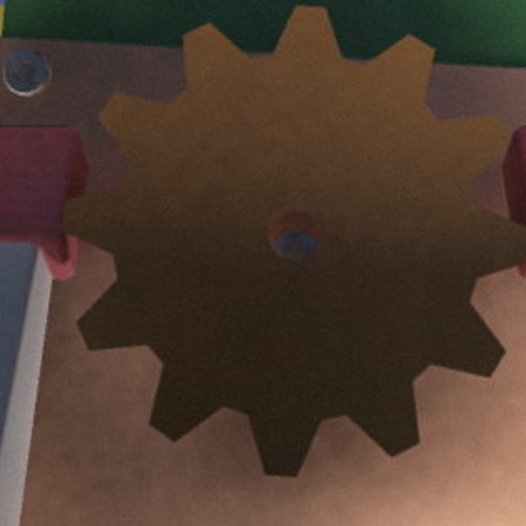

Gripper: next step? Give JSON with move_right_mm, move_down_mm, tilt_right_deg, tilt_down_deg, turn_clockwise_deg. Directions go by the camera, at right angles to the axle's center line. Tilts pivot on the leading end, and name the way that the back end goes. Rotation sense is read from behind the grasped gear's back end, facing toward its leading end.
{"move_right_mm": -0.1, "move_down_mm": 2.0, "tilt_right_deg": -1, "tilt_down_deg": 5, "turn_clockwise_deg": 0}

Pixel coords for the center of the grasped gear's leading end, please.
(296, 238)

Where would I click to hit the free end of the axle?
(296, 255)

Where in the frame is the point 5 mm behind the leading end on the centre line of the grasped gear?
(296, 233)

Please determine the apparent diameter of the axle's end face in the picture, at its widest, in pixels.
30 px

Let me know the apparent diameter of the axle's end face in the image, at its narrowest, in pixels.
29 px

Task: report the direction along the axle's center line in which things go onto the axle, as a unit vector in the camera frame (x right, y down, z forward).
[0.03, 0.10, 0.99]

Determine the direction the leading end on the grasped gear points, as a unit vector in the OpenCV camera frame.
[0.02, 0.19, 0.98]

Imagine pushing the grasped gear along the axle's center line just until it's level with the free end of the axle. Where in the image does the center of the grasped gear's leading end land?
(297, 238)
